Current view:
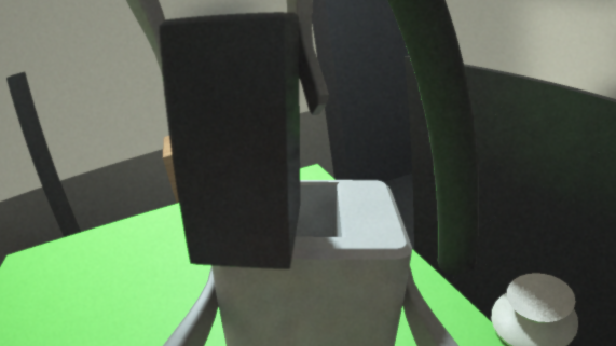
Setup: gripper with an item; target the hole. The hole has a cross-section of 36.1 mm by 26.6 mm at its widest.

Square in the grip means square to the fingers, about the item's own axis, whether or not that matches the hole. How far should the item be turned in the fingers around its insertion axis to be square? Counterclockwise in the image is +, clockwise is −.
26°
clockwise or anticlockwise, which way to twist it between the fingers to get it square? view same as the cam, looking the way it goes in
anticlockwise
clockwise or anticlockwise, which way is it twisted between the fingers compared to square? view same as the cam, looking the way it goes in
clockwise
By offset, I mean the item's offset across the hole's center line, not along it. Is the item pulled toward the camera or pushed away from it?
pulled
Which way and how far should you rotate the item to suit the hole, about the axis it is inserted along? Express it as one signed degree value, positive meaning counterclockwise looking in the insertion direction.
+2°
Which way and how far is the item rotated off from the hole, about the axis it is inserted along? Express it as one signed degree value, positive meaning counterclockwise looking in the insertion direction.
-2°
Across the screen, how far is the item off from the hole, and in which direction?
14.9 mm to the left
